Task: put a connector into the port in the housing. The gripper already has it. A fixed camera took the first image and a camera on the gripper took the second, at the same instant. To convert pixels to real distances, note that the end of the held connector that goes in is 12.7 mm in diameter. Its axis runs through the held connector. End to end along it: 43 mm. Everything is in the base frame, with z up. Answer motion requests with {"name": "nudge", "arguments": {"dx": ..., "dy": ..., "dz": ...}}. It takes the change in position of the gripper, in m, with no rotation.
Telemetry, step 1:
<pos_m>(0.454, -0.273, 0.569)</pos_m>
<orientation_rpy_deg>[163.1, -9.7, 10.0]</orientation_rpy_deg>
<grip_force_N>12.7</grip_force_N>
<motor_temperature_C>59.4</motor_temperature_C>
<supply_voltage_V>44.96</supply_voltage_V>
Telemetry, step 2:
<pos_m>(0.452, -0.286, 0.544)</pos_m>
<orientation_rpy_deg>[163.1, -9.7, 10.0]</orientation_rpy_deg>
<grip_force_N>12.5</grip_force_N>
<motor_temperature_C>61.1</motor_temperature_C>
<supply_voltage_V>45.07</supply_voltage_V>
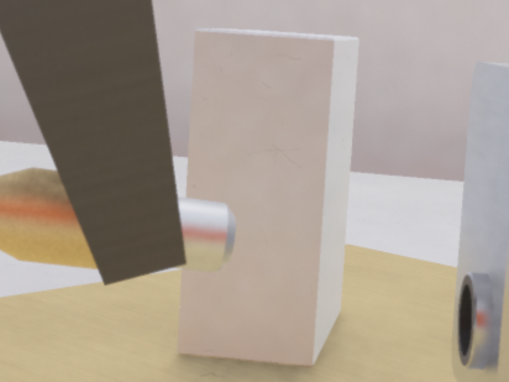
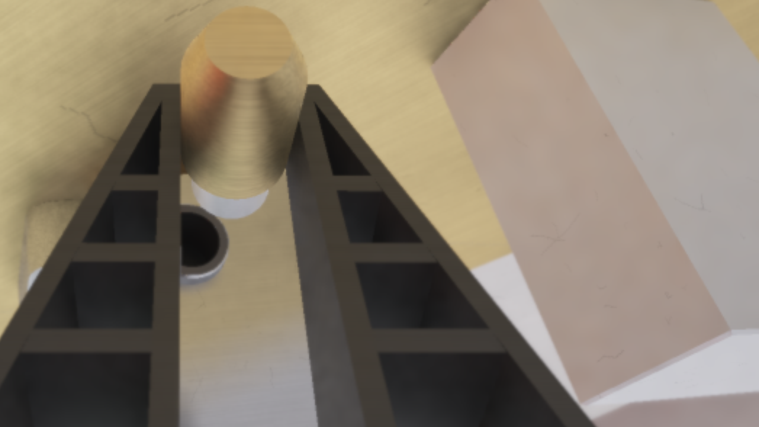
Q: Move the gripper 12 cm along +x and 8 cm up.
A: {"name": "nudge", "arguments": {"dx": 0.120, "dy": 0.000, "dz": 0.080}}

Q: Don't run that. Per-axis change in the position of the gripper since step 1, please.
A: (-0.002, -0.013, -0.025)
